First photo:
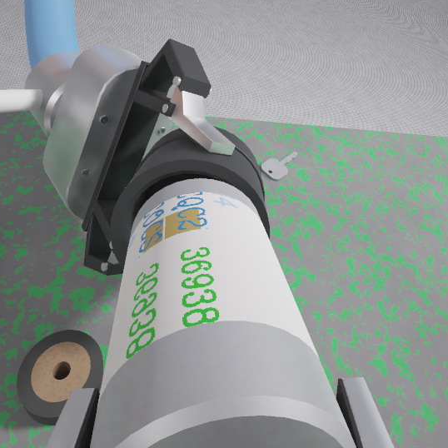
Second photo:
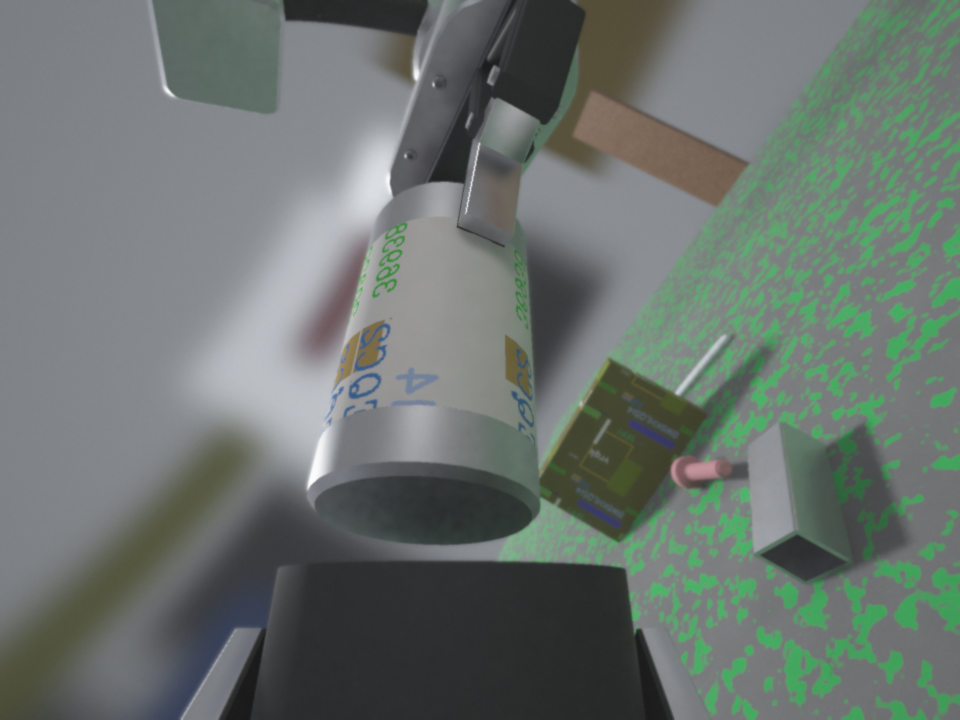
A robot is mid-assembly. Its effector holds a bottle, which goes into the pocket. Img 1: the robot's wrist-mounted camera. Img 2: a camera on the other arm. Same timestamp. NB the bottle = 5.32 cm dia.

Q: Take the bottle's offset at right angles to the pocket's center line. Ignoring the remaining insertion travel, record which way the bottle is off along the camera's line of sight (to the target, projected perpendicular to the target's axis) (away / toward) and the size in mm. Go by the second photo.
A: Away, 2 mm
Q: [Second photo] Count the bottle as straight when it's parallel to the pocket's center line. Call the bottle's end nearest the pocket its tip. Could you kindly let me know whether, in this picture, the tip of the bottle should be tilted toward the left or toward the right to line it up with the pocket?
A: The tip should be tilted toward the right.
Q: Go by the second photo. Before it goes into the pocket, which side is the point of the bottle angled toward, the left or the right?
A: It's angled toward the left.
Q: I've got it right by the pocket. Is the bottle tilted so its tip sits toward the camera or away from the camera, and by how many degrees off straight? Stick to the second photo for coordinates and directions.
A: Tip toward the camera, 8.8°
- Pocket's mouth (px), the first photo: (190, 235)
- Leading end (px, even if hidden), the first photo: (197, 235)
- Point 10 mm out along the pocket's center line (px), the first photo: (188, 246)
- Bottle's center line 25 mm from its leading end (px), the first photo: (202, 273)
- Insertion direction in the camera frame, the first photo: [-0.03, -0.26, 0.97]
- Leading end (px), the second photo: (424, 517)
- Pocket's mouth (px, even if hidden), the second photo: (455, 571)
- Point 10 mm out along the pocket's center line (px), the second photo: (456, 522)
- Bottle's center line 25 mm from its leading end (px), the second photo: (433, 420)
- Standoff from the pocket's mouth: 11 mm
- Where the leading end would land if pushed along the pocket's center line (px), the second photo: (421, 571)
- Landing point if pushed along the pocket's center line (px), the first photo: (199, 222)
